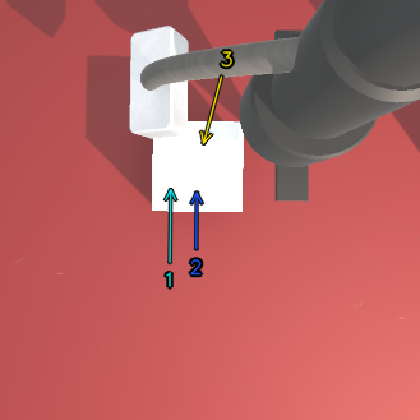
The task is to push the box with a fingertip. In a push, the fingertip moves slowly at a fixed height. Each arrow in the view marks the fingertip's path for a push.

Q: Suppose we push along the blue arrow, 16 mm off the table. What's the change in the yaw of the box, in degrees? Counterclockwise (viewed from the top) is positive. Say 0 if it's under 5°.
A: 0
